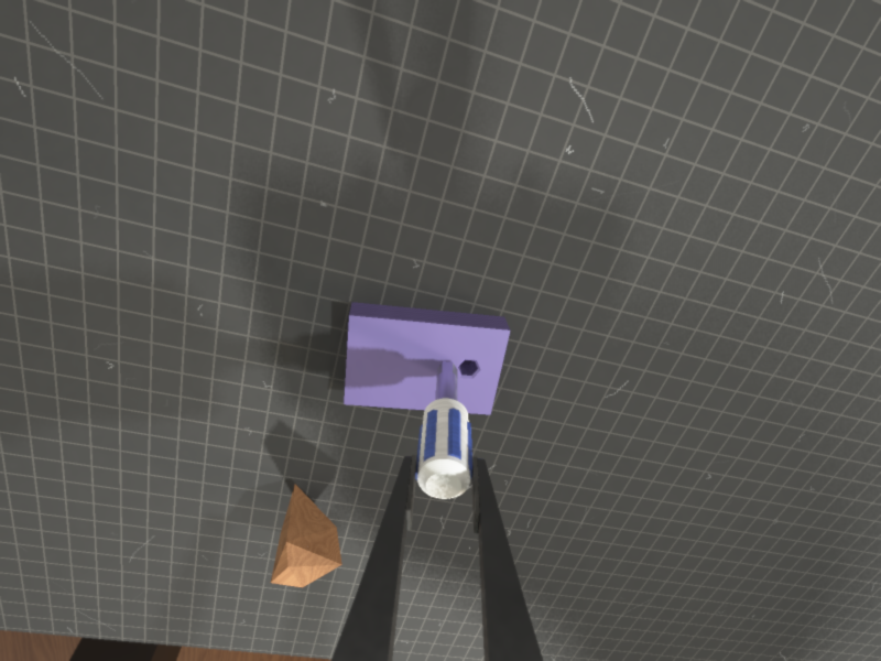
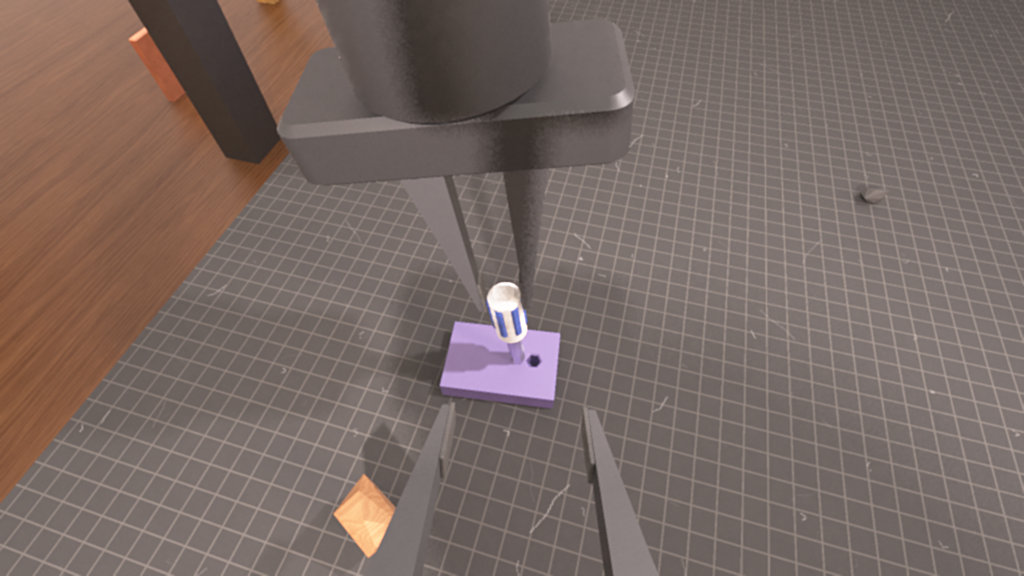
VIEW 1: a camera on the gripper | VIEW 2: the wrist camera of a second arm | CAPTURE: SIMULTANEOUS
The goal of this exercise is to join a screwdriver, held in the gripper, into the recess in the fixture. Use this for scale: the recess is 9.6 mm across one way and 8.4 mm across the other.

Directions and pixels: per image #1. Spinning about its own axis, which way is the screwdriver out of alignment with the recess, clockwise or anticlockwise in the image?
It's out anticlockwise.
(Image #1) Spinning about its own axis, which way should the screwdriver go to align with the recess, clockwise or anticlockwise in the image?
It should go clockwise.
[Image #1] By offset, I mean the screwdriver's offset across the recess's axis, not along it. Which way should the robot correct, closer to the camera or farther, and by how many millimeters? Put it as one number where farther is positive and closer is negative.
+2.8 mm
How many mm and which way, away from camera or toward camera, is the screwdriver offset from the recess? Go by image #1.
2.8 mm toward the camera.
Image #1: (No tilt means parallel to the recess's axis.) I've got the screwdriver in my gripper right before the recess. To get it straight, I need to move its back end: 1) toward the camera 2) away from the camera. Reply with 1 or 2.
2
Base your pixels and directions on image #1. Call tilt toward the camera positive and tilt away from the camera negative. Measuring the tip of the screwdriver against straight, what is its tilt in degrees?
-2°
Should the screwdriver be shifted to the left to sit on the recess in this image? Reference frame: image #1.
No
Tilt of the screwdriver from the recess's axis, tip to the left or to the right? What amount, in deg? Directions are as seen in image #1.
6° right
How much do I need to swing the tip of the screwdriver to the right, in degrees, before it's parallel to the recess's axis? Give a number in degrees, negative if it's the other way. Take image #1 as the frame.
-6
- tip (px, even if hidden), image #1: (447, 368)
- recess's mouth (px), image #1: (468, 369)
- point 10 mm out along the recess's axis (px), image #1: (471, 381)
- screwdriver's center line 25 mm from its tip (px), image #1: (446, 399)
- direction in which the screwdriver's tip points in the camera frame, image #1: [0.03, -0.47, 0.88]
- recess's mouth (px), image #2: (533, 360)
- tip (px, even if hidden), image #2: (518, 358)
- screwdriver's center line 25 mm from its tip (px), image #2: (513, 339)
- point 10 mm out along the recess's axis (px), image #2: (533, 353)
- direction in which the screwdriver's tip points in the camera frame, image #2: [0.11, 0.58, 0.81]
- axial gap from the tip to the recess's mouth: 0.6 mm
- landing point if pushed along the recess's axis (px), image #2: (518, 358)
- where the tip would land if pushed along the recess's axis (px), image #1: (447, 367)
